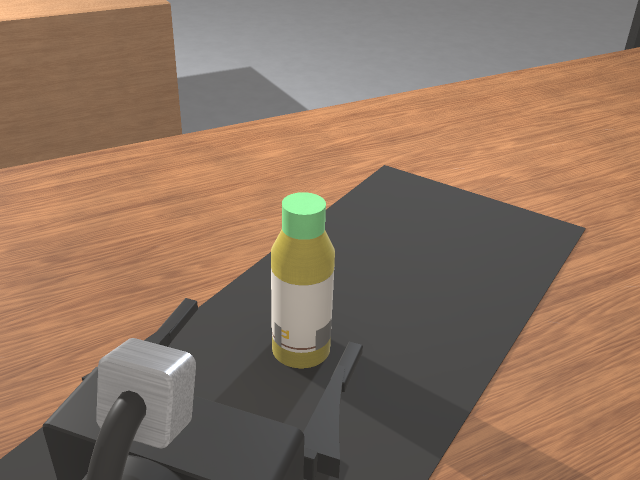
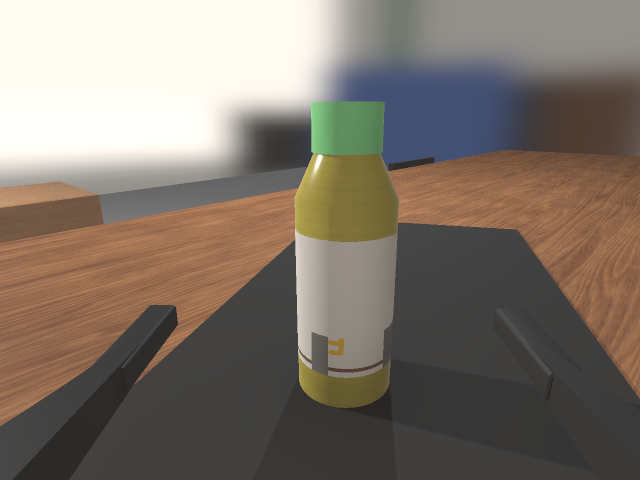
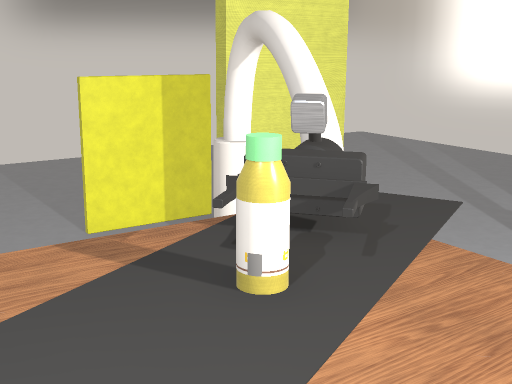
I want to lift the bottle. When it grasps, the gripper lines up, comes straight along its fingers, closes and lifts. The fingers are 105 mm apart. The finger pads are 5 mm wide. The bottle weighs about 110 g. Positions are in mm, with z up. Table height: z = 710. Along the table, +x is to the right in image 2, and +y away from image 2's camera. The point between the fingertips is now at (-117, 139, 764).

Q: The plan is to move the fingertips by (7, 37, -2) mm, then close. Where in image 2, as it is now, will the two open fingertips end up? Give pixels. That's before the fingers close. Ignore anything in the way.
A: (224, 278) and (472, 280)

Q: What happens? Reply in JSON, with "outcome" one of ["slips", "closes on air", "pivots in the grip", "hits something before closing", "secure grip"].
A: {"outcome": "secure grip"}
